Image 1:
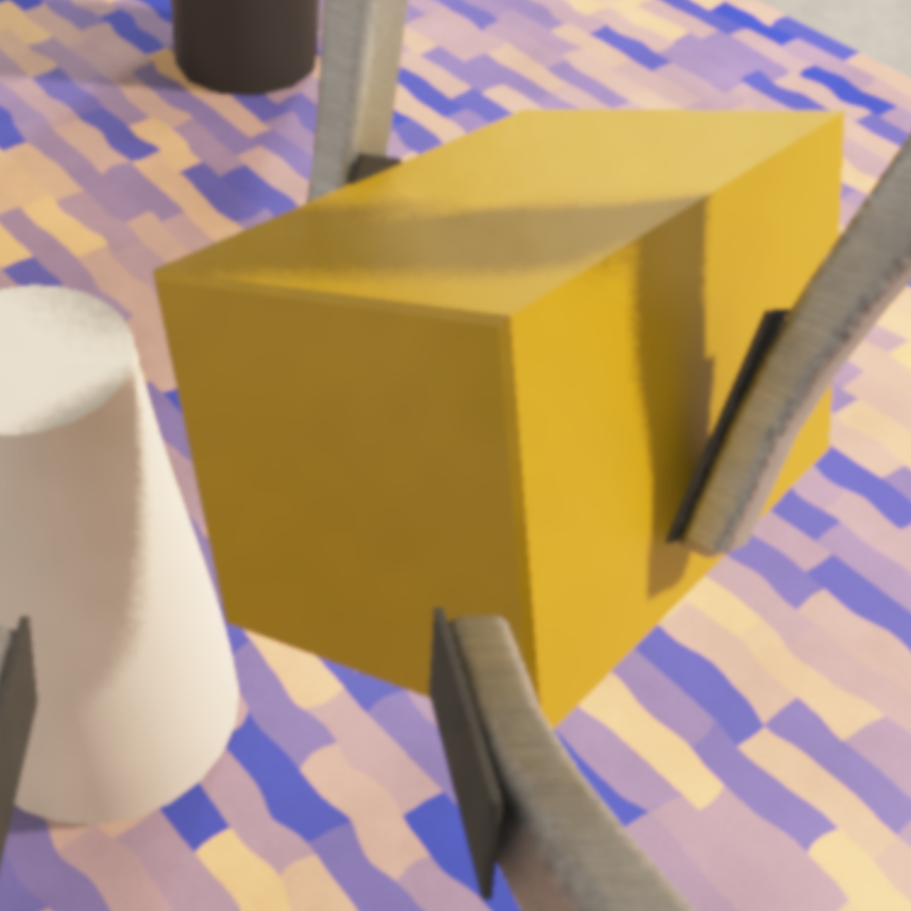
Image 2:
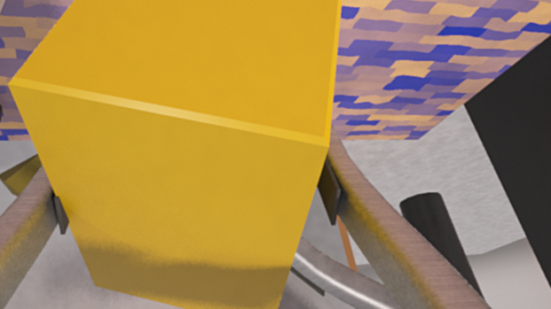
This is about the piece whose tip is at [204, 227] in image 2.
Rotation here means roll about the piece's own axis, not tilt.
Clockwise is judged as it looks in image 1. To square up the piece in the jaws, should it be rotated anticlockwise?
no
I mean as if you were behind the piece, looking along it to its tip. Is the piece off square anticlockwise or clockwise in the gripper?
clockwise
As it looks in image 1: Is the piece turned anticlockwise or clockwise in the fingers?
anticlockwise
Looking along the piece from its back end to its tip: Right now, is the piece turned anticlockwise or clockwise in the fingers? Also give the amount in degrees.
clockwise, 16°
